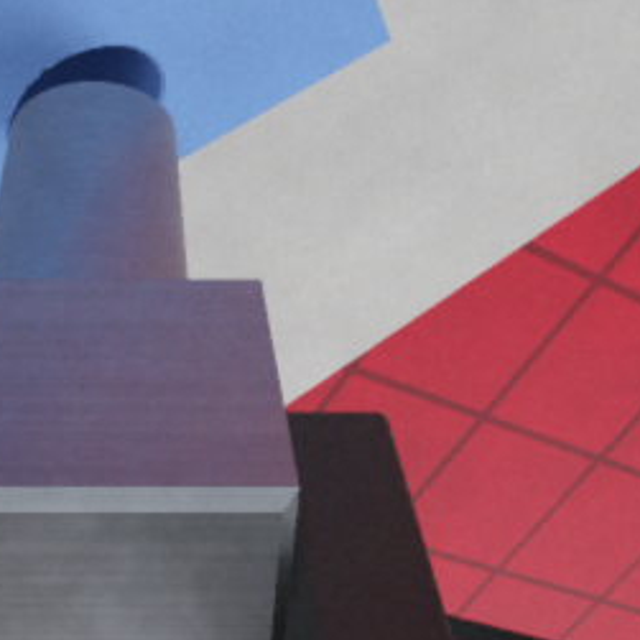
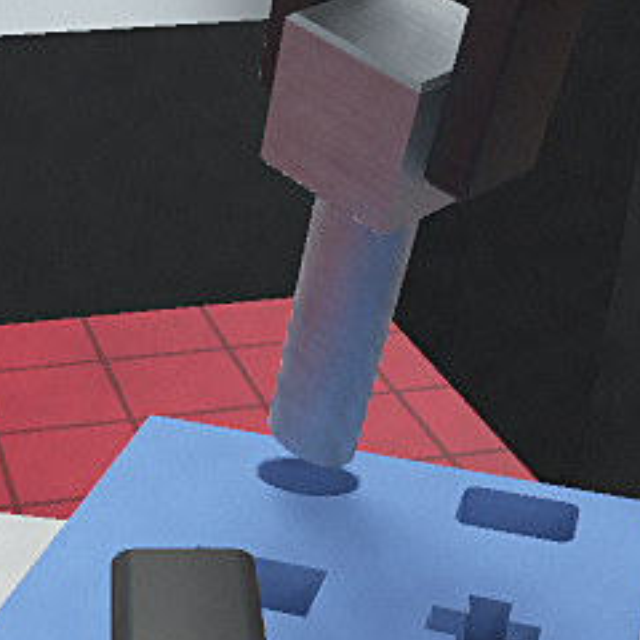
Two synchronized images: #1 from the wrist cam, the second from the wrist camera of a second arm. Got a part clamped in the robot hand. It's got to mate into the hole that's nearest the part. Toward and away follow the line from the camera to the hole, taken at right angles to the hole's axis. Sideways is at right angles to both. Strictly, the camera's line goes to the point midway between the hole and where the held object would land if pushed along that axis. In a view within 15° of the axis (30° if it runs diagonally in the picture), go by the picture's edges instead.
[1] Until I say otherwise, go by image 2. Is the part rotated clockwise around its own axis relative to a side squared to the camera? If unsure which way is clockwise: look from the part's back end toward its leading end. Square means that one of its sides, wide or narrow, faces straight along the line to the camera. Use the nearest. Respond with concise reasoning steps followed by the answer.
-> Across its leading end, its midline runs from x=278, y=417 to x=341, y=465
Square to the camera, that would run from x=267, y=431 to x=352, y=451
So it's rolled about 34° clockwise
Final answer: yes

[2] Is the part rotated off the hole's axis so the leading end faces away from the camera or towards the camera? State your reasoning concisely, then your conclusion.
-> If it were straight, the part would be seen about 61° from end-on
It's seen about 50° from end-on
Its back end leans 61 - 50 = 11° towards the camera, so its leading end points away from the camera
Final answer: away

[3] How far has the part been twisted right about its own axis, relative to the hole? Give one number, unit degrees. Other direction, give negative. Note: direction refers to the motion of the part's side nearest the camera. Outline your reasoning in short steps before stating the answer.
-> Across its leading end, its midline runs from x=278, y=417 to x=341, y=465
Matched to the hole, that would run from x=268, y=427 to x=351, y=454
So it's rolled about 27° left
Final answer: -27

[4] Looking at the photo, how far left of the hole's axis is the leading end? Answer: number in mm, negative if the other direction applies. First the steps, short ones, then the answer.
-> Leading end at x=309, y=441, hole at x=307, y=475
Gap along the axis ≈ 8.7 mm
Pushed straight in, it lands at x=306, y=479
Its miss has a component of 0.6 px left
Scale that way ≈ 5.05 px/mm
Offset = 0.6 / 5.05 = 0.1 mm
Final answer: +0.1

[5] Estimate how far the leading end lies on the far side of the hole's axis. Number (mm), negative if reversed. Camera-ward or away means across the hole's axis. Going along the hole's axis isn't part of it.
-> -1.6

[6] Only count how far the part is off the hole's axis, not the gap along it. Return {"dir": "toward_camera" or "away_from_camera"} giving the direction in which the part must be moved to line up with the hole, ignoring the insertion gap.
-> {"dir": "away_from_camera"}

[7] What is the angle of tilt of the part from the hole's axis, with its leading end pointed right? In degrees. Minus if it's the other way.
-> -7

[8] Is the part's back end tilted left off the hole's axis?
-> no
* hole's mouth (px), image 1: x=86, y=109
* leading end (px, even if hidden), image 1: x=93, y=132
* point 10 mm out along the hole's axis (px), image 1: x=103, y=146
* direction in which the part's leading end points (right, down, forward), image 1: [0.00, -0.57, 0.82]
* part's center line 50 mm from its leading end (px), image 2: x=362, y=224
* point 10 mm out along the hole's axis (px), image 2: x=311, y=431
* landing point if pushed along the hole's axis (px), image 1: x=78, y=100
